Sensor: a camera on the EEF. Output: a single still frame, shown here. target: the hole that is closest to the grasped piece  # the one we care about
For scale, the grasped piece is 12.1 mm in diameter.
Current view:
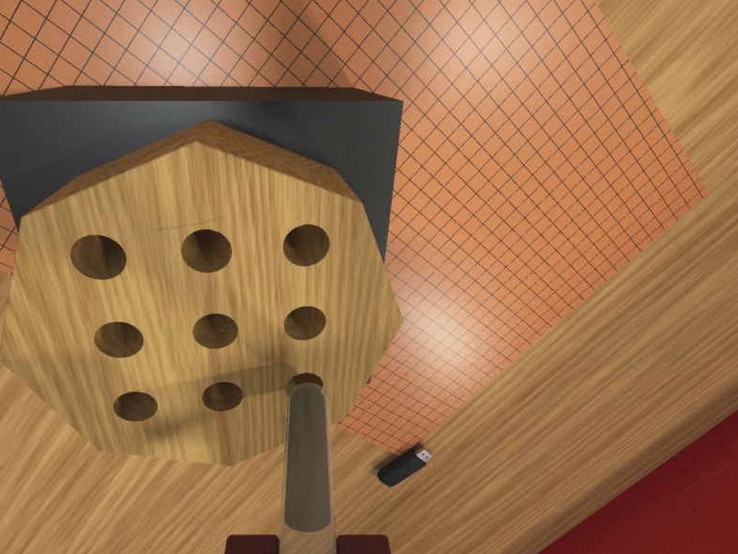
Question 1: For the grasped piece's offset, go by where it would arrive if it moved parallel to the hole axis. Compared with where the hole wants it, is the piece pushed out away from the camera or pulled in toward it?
Pulled in

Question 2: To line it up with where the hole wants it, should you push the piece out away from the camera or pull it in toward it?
Push out

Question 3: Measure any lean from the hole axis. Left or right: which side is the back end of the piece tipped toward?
Left

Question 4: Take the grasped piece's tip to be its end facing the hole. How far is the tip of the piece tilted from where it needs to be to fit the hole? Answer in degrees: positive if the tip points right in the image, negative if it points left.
+9.0°
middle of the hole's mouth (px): (304, 387)
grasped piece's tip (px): (307, 396)
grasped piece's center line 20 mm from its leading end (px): (307, 462)
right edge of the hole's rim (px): (322, 383)
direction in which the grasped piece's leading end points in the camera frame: [0.00, -0.42, 0.91]
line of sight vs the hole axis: 48.5°
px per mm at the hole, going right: 3.0
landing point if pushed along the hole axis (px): (302, 371)
